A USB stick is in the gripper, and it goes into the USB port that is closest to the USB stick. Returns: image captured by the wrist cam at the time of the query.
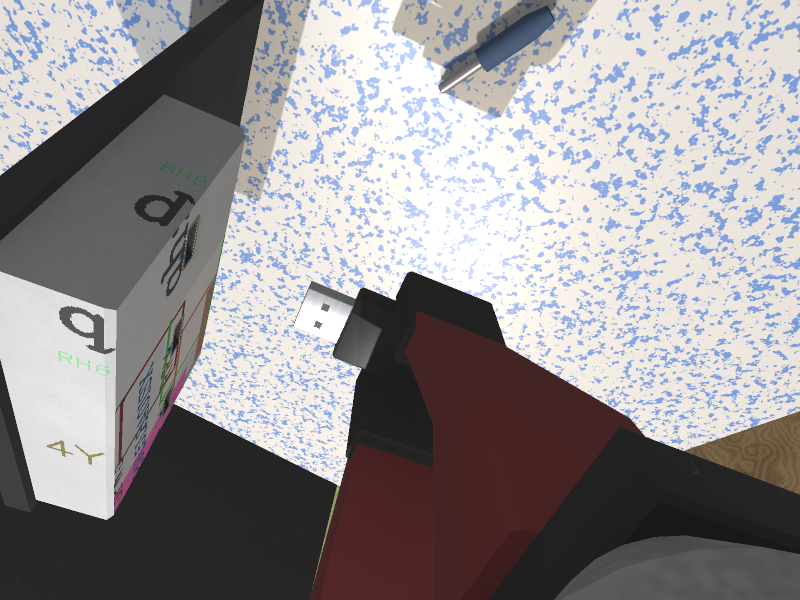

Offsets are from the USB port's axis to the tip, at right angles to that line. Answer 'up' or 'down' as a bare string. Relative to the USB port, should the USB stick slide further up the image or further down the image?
up

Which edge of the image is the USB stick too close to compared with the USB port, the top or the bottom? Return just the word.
bottom

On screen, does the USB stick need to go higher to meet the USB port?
Yes

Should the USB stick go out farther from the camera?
No

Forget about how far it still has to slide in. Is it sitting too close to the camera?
No
